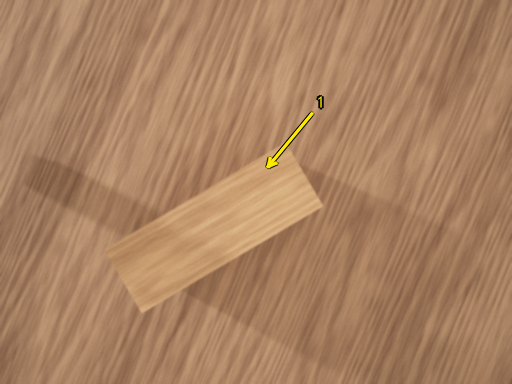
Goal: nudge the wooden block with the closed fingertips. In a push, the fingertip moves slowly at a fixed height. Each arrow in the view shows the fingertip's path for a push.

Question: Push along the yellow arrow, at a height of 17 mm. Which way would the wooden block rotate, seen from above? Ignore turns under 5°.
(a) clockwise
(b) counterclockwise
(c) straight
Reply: c
